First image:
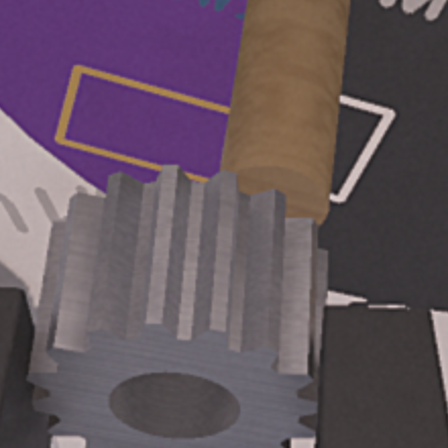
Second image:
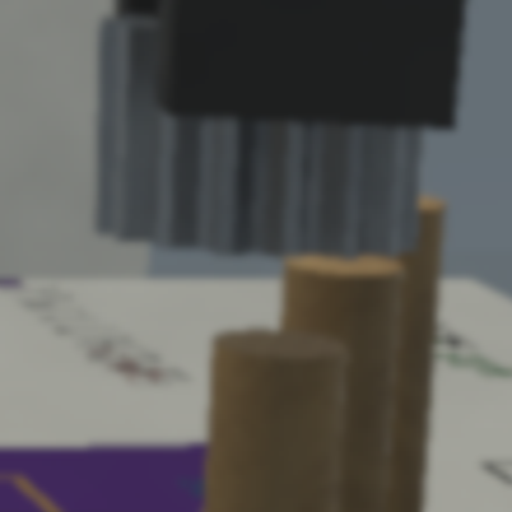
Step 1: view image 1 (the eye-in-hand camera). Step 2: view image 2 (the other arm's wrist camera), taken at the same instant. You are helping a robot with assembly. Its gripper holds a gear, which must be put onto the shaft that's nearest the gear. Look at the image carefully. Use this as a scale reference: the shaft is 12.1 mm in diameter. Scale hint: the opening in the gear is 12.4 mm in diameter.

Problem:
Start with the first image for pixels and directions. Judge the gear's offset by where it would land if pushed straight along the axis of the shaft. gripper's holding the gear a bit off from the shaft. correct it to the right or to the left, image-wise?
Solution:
to the right

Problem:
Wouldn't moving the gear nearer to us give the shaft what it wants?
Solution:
No

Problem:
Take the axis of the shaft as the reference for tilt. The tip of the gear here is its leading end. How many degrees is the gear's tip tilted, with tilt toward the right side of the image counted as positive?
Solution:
-4°
